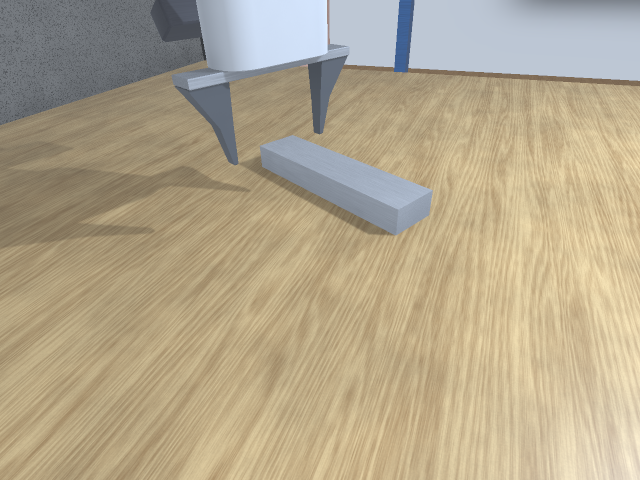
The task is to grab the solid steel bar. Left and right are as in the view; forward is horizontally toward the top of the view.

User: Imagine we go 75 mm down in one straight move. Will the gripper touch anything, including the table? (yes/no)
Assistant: yes
